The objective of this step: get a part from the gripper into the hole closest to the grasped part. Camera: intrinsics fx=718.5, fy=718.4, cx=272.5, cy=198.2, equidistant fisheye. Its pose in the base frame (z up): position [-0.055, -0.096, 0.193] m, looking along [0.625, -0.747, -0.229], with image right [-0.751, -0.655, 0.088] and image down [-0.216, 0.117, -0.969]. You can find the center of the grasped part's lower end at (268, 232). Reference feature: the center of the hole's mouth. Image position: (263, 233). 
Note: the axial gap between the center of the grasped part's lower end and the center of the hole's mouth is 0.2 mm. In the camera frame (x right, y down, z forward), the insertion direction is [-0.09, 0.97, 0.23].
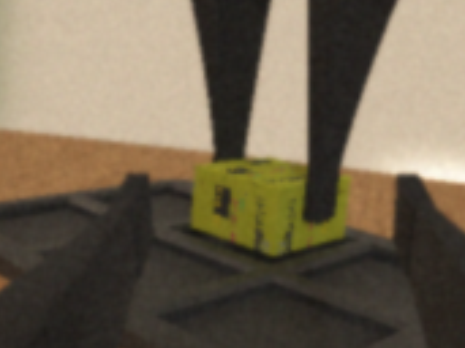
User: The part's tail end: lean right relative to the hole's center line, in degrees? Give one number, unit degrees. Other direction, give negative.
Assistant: 0

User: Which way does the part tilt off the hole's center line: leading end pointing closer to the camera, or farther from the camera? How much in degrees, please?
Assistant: 0 degrees

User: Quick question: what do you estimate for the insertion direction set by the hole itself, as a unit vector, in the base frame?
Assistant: [0.00, 0.00, -1.00]

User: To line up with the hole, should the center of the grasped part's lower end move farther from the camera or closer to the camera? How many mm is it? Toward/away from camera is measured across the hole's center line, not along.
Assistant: Can't tell exactly from this view: somewhere between 17.0 mm closer and 1.0 mm farther. A closer look or another angle would help.

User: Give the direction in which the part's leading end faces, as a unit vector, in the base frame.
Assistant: [0.00, 0.00, -1.00]

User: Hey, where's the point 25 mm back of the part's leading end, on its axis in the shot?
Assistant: (273, 173)

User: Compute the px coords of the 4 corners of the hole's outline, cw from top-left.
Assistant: (173, 227), (259, 210), (352, 239), (269, 262)

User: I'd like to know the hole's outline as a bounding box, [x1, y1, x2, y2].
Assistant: [173, 210, 352, 262]

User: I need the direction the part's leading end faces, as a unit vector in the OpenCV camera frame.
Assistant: [-0.09, 0.97, 0.23]

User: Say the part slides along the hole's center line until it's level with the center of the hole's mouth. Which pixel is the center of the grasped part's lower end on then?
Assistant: (268, 232)
